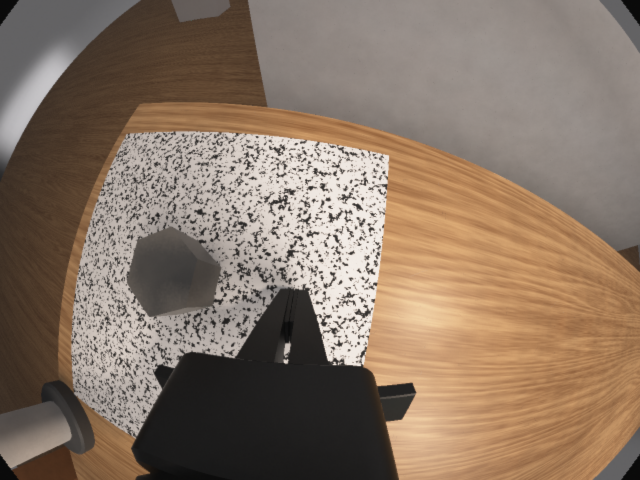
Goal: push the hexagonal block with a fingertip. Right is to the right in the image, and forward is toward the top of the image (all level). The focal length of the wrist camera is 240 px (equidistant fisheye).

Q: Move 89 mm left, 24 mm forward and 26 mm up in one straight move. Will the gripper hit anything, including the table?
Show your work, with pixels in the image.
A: Path of the gripper's tip: (294, 298) to (148, 249)
Height above the table: 15 mm to 41 mm
After 51 mm, a finger hits the hexagonal block at (194, 265).
Answer: Yes.
